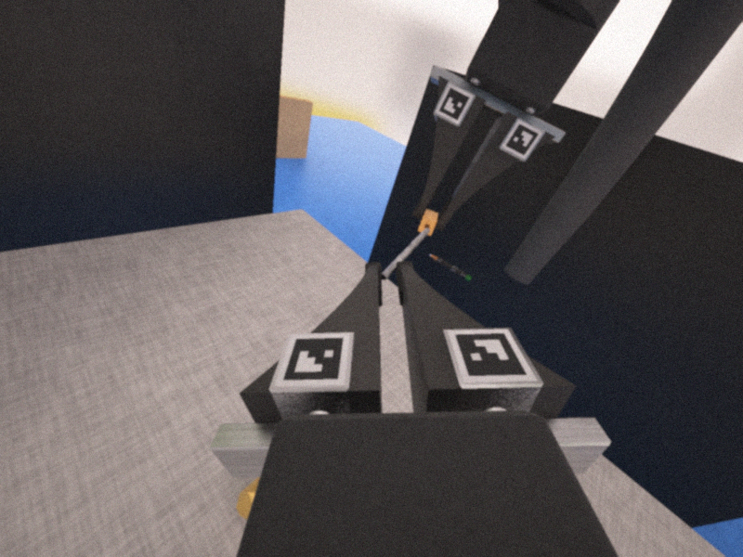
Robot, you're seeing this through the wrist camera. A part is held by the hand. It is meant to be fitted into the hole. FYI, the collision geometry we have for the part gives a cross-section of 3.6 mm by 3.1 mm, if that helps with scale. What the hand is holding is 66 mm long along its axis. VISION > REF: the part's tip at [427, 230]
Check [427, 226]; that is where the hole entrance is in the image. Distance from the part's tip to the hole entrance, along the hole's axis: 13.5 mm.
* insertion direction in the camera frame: [0.26, -0.46, 0.85]
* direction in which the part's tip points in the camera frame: [0.46, -0.46, 0.76]
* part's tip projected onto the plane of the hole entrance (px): [429, 223]
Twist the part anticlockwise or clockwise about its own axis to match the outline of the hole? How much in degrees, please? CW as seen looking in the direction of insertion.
Can't tell exactly from this view: probably between 20 degrees clockwise and 26 degrees anticlockwise. A closer look or another angle would help.
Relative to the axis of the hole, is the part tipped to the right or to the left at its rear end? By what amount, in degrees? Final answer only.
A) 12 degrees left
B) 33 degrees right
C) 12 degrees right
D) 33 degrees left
A
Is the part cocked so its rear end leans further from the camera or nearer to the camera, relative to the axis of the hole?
further
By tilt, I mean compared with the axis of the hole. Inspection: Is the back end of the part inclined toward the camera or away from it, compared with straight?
The back end is inclined 4° away from the camera.
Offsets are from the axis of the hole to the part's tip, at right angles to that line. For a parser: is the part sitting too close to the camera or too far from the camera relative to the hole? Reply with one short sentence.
It is too close to the camera.
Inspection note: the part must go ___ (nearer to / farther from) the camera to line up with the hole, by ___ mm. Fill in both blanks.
Farther from, 2 mm
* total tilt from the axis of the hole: 13 degrees
